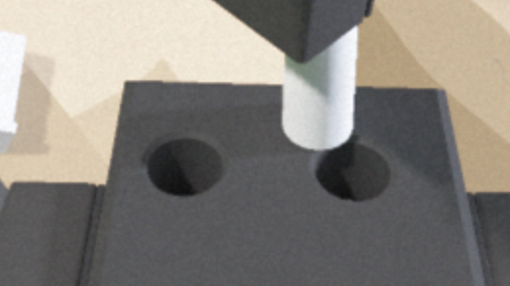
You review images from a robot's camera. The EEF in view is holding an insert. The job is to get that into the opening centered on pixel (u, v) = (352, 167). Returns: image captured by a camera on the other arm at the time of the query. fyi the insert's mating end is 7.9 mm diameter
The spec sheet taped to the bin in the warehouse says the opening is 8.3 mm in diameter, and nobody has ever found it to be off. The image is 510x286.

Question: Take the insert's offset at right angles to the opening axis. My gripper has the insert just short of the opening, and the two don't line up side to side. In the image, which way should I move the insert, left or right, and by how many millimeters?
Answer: Right, 4.3 mm

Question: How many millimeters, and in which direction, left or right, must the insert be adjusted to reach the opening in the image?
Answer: 4.3 mm, right

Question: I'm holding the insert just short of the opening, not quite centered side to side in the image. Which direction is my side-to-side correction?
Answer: Rightward.

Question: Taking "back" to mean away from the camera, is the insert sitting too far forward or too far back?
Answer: too far back

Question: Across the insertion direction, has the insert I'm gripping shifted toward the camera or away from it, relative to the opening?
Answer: It has shifted away from the camera.
